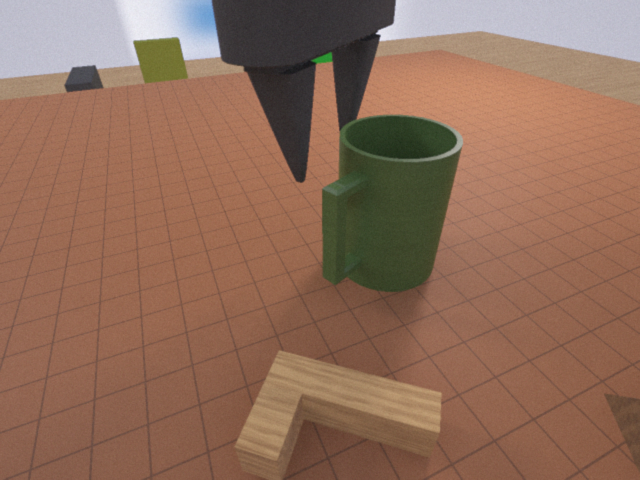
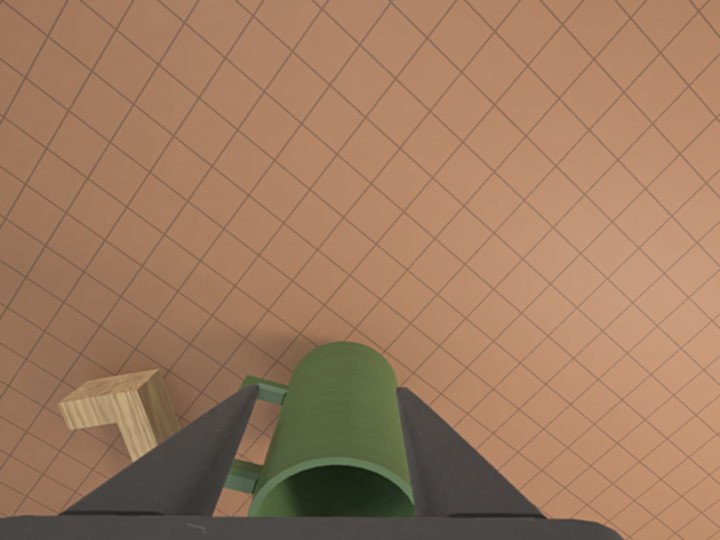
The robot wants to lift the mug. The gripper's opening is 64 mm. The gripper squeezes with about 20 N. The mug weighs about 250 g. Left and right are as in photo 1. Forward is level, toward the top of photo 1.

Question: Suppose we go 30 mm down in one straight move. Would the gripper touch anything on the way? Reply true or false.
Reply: false
